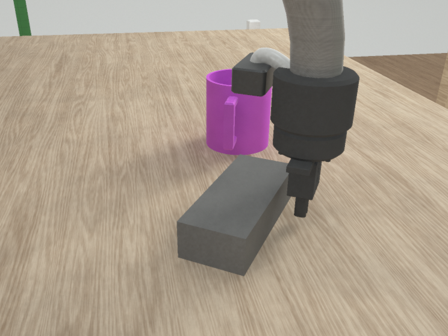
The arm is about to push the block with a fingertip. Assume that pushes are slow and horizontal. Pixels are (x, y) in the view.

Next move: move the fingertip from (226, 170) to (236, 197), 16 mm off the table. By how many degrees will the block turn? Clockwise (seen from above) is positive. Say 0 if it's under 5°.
13
